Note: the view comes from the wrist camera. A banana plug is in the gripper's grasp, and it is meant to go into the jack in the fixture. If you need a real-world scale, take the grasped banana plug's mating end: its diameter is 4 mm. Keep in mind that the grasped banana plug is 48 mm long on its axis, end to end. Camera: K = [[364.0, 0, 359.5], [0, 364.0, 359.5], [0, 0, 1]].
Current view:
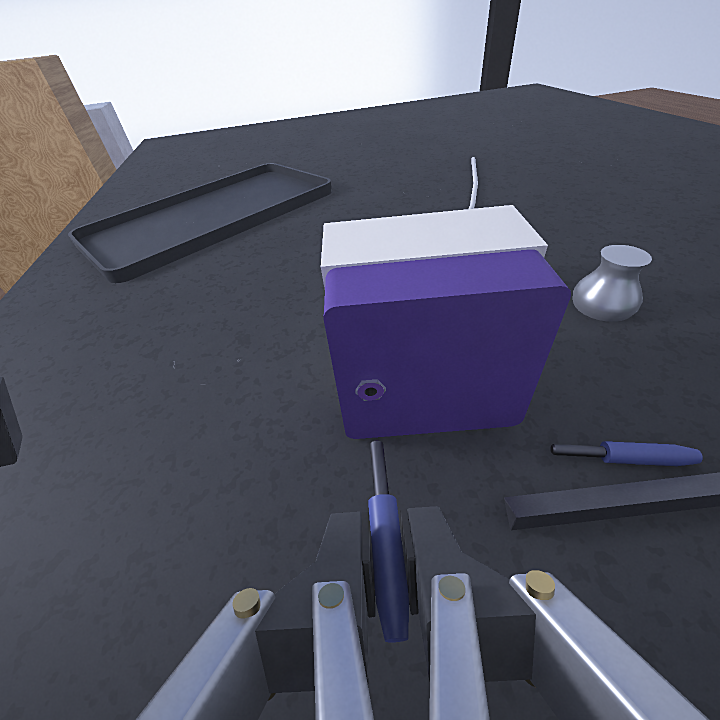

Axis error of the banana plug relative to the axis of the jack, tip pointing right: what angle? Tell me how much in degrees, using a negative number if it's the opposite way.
-1
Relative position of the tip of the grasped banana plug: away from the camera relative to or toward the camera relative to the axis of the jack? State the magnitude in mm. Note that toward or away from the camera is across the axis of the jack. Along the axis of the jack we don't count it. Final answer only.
0.7 mm toward
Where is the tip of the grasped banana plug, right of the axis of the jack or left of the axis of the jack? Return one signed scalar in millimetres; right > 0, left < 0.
0.5
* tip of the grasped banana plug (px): (376, 442)
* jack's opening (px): (370, 391)
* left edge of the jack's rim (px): (364, 392)
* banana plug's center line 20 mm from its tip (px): (383, 508)
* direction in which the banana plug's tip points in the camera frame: [-0.06, -0.69, 0.72]
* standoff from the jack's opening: 21.0 mm
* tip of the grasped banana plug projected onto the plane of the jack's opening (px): (372, 390)
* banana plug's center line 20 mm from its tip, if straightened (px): (381, 508)
